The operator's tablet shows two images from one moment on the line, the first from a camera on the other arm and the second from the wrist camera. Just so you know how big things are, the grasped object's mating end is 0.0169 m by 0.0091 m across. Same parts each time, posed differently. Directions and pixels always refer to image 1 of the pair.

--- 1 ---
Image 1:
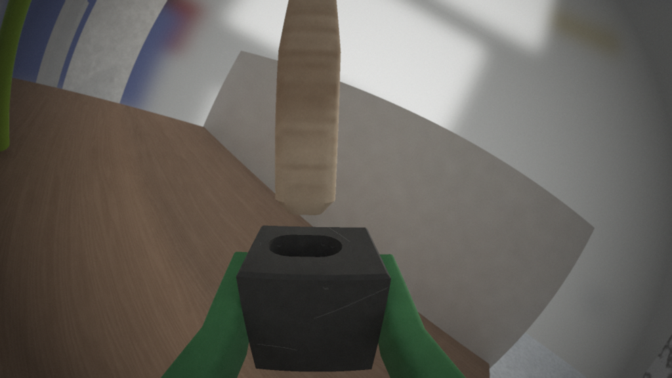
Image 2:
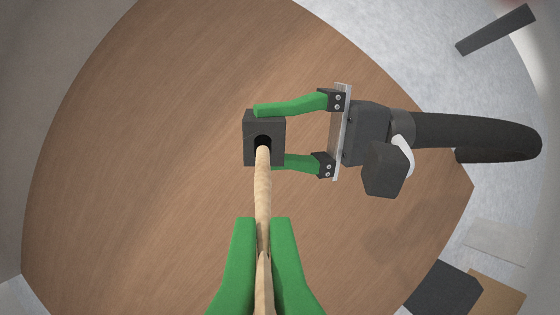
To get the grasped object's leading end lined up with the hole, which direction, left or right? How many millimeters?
0 mm

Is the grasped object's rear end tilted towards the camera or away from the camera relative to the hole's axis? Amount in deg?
0°

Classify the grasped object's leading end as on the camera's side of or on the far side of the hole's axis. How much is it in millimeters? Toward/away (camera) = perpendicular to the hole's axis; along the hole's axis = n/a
0 mm

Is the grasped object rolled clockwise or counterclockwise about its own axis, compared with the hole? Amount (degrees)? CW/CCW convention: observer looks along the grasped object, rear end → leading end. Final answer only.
0°

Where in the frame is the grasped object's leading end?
(305, 211)

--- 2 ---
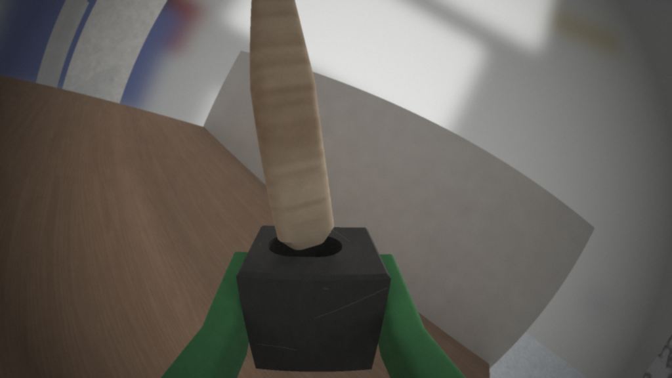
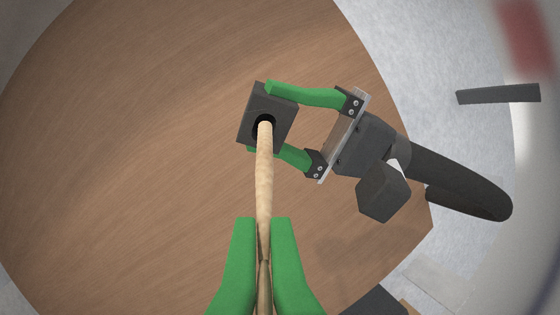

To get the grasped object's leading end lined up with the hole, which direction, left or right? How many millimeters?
Left, 1 mm

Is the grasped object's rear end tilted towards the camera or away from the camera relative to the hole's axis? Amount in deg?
Towards, 2°

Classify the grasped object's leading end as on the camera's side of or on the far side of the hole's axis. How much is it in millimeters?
Camera's side, 1 mm

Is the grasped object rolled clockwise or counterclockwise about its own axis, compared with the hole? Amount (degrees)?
Counterclockwise, 19°

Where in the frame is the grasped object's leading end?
(308, 243)
